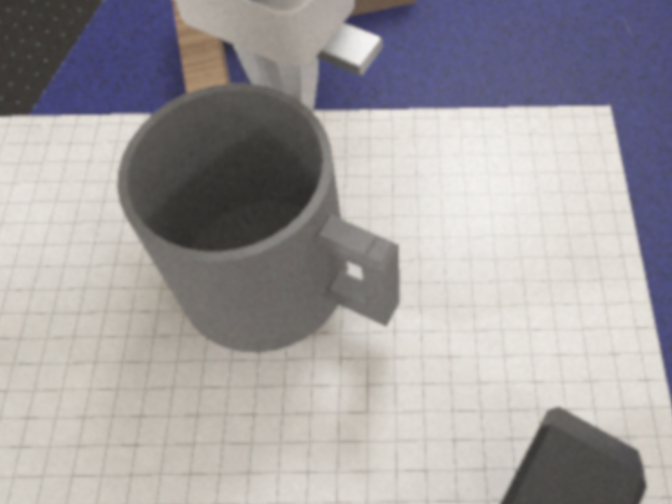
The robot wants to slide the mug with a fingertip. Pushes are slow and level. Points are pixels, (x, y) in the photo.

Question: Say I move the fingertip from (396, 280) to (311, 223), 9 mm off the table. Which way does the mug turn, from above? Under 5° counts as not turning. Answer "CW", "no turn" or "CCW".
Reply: CCW
